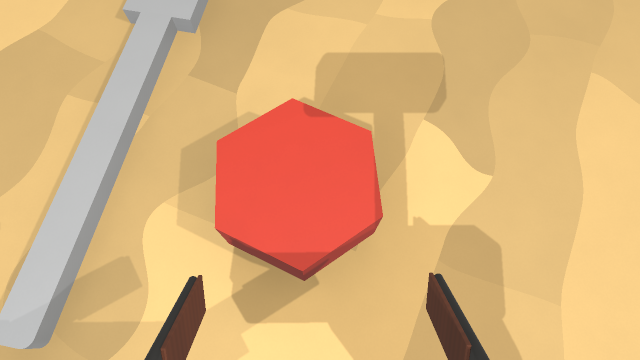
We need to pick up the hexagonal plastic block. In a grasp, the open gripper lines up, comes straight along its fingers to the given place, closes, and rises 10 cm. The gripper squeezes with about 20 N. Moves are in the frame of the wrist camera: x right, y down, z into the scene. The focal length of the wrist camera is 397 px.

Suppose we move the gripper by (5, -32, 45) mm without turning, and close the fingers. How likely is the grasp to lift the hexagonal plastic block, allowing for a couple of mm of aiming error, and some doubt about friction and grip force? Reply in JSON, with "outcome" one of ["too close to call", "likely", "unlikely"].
{"outcome": "unlikely"}

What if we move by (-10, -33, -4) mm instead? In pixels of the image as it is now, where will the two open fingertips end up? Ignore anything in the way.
(169, 193) and (400, 192)
